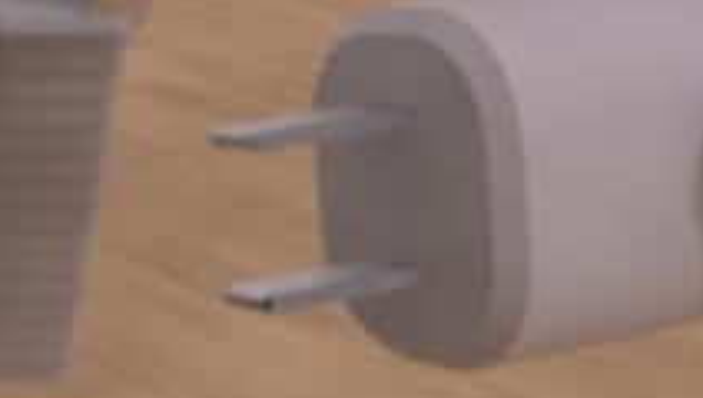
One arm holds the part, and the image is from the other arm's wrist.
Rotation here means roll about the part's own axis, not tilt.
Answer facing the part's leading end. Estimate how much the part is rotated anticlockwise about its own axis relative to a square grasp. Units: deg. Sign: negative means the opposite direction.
13

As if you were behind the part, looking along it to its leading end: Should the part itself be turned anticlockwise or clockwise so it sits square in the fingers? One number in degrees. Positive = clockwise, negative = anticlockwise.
-13

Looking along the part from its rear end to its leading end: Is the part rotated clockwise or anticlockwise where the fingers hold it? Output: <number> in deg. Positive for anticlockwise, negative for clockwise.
-13
